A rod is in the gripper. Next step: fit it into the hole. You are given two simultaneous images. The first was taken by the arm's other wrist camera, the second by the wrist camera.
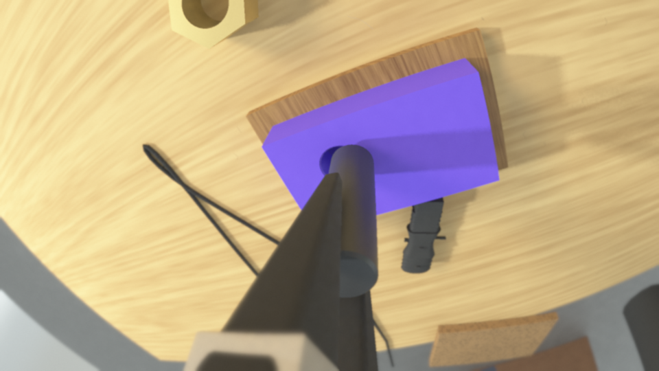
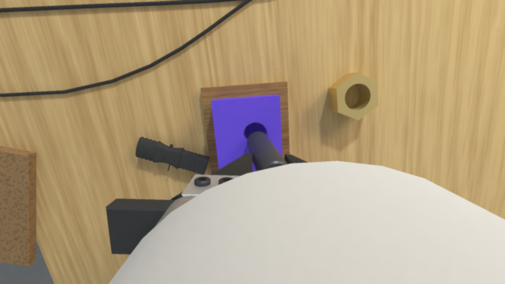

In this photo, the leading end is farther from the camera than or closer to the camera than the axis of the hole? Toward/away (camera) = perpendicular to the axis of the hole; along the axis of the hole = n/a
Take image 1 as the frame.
closer

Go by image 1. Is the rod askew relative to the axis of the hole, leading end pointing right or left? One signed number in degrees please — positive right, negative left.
0

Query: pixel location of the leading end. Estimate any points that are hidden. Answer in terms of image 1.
(352, 163)

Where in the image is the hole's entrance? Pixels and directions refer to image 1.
(341, 165)

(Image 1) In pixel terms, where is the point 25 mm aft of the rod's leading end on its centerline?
(350, 198)

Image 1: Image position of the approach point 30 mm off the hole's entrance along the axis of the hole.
(334, 214)

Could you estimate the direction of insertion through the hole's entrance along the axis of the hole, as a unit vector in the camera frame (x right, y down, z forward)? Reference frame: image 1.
[0.10, -0.60, 0.79]

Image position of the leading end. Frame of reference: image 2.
(257, 142)

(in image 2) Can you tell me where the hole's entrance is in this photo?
(255, 134)

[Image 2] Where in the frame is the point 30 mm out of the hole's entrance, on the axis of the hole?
(258, 144)

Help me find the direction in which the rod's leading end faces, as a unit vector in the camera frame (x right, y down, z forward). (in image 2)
[-0.13, -0.29, 0.95]

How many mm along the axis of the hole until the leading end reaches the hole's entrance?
3.3 mm

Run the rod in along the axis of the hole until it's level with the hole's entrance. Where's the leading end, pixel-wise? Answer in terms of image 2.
(257, 141)

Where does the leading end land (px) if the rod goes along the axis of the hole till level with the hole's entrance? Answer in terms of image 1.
(352, 158)
